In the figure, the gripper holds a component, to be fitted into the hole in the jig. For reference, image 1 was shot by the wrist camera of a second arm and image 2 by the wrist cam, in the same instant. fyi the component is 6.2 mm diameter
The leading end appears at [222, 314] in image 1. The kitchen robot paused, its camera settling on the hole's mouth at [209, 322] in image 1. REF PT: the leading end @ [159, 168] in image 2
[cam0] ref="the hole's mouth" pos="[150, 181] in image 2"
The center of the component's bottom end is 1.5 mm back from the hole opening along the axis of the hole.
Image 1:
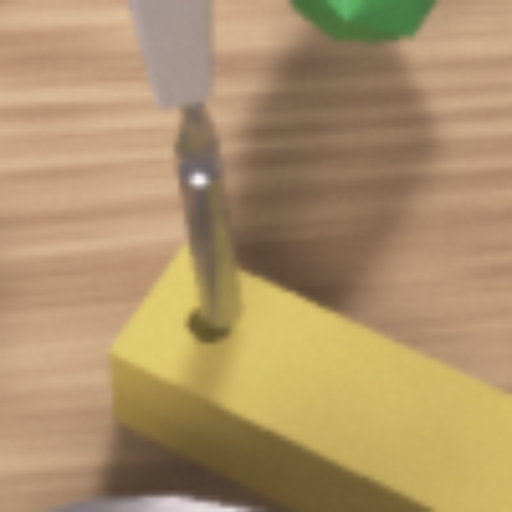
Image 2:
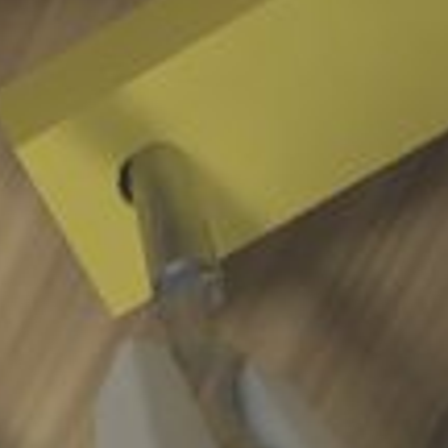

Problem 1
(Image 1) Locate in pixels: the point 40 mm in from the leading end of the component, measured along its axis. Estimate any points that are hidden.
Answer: [191, 115]
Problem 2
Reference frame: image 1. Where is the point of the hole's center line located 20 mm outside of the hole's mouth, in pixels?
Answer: [209, 241]
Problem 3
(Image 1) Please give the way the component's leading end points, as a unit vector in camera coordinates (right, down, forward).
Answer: [0.08, 0.64, 0.76]
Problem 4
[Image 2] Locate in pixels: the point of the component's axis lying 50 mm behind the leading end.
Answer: [213, 396]
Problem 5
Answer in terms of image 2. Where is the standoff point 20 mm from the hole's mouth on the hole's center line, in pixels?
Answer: [198, 250]
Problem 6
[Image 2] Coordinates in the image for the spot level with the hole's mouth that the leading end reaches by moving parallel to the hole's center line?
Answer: [156, 164]
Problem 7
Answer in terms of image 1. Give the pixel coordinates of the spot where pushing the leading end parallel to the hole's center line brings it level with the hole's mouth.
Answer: [222, 319]
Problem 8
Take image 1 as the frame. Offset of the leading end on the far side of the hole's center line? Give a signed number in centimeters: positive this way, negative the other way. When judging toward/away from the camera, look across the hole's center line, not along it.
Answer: 0.05
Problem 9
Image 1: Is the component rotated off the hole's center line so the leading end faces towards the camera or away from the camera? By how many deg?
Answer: towards, 6°
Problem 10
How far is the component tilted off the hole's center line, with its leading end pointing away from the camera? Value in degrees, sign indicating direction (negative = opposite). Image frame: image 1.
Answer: -6
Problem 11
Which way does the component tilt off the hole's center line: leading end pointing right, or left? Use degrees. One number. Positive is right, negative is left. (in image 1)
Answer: 6
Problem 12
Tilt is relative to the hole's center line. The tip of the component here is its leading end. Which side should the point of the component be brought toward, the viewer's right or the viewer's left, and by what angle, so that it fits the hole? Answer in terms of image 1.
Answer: The viewer's left, 6°
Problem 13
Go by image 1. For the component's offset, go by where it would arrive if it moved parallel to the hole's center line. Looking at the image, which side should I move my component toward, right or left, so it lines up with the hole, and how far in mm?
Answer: Left, 1.8 mm
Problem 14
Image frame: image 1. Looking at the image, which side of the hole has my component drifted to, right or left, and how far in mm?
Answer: Right, 1.8 mm
